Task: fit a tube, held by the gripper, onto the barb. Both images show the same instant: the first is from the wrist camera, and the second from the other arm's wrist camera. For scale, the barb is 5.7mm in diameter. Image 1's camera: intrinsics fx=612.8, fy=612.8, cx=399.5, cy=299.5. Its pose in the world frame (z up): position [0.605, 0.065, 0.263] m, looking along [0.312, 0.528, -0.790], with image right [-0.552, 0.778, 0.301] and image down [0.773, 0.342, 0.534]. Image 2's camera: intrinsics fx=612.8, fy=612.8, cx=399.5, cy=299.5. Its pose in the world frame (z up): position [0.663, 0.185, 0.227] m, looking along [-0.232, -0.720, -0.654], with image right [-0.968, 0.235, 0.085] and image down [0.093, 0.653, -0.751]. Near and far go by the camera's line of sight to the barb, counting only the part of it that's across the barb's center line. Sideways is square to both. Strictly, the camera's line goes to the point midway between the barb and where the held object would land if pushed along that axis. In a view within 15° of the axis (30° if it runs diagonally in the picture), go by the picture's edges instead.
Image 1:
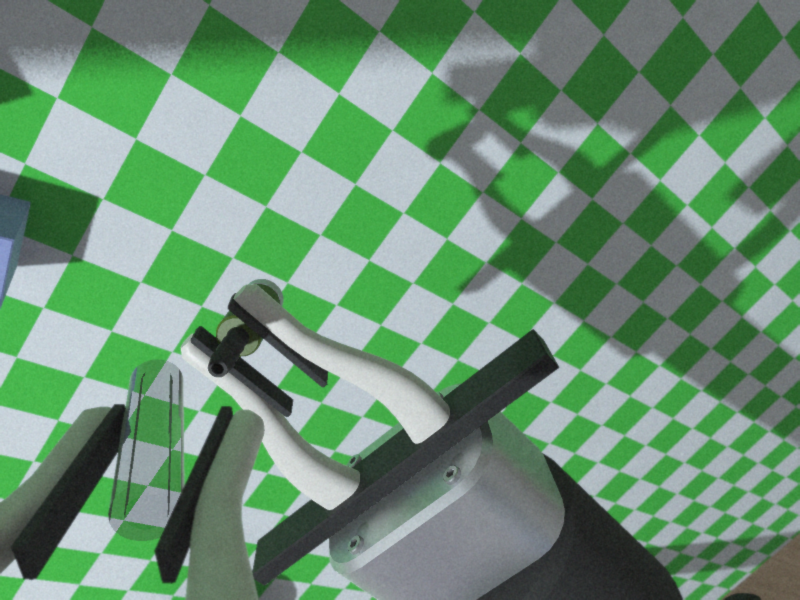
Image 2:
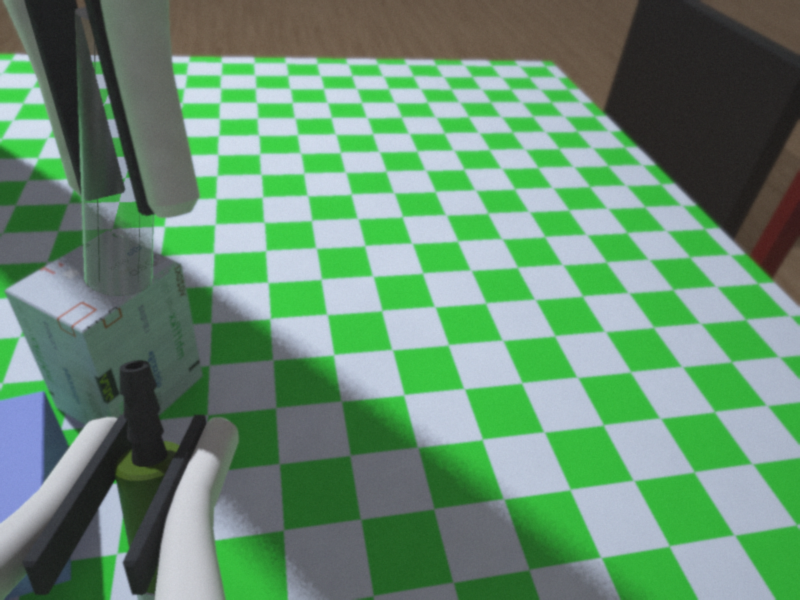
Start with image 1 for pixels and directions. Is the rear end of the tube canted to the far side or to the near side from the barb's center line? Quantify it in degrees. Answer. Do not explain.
12° to the near side
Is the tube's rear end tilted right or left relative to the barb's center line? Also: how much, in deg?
16° right
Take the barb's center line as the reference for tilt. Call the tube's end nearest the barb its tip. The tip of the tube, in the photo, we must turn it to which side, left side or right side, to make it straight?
right
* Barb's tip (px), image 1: [217, 368]
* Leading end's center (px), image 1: [156, 381]
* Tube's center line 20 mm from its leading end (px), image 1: [153, 433]
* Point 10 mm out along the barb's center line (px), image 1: [203, 391]
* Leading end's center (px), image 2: [119, 279]
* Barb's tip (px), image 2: [134, 365]
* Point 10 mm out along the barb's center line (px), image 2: [124, 307]
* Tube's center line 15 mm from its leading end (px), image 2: [119, 198]
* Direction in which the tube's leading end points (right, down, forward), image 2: [-0.24, 0.82, 0.52]
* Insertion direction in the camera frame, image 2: [0.01, 0.95, 0.33]
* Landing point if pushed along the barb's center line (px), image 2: [130, 346]
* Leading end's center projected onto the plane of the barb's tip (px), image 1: [178, 355]
